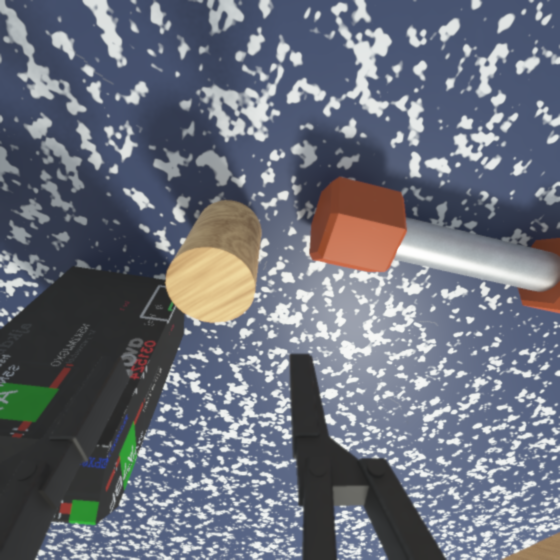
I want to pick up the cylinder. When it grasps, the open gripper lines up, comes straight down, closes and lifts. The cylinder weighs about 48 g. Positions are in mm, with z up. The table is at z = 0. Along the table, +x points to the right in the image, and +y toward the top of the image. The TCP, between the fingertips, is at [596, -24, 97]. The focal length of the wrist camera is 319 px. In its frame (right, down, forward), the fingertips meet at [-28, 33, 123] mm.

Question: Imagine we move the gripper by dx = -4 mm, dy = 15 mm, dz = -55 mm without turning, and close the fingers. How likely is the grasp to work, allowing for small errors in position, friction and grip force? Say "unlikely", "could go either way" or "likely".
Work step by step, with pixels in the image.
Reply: Open fingertips: [155, 266] and [279, 264]
Their height above the table: 43 mm
Way in: clear.
The fingers overlap it by 22 mm from their tips.
Width at the pads: 39 mm
Once gripped, the pads press on it head-on.
Weight: about 48 g
Center of mass: [221, 255], 1 mm horizontally from the middle of where it's gripped
The pads can hold that.
Answer: likely
